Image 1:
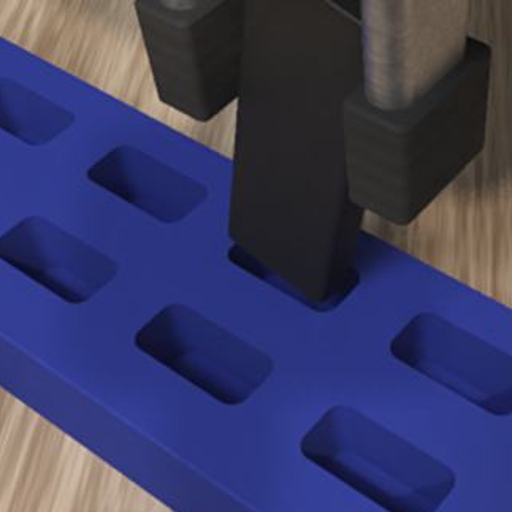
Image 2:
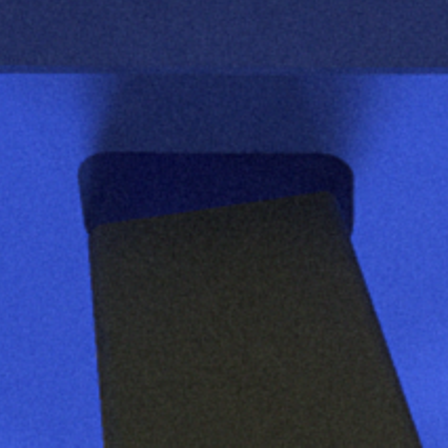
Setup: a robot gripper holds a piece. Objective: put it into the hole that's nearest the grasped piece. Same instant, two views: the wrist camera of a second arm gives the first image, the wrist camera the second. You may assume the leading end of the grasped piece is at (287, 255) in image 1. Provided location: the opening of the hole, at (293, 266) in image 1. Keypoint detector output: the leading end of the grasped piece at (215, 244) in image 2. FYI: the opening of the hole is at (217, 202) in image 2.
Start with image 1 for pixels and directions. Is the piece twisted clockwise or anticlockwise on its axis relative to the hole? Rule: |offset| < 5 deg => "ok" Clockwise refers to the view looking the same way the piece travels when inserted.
ok
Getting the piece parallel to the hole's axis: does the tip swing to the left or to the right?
Right
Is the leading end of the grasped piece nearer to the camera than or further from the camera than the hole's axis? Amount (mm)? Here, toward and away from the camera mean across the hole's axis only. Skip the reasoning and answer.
Nearer, 1 mm
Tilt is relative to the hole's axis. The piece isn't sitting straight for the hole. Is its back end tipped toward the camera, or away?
Toward
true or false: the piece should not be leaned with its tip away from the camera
true
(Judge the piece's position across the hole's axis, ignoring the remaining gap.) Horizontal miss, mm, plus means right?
-1 mm
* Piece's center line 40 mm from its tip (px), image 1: (321, 48)
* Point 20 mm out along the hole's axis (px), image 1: (279, 165)
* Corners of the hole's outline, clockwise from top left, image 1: (220, 256), (262, 218), (367, 275), (326, 317)
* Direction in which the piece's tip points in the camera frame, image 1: [-0.18, 0.47, 0.86]
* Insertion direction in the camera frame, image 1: [0.02, 0.58, 0.82]
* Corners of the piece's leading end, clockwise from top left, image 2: (85, 224), (337, 187), (337, 263), (95, 302)
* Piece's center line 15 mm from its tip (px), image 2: (250, 412)
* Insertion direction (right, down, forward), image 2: [0.02, -0.51, 0.86]
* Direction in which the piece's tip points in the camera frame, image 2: [-0.20, -0.48, 0.85]
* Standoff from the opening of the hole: 3 mm
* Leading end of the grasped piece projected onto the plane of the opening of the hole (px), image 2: (219, 213)
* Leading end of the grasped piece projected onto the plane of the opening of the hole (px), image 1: (289, 270)
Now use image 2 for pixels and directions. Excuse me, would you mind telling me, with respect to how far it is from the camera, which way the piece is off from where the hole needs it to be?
Too far from the camera
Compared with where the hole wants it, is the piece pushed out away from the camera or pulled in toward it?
Pushed out
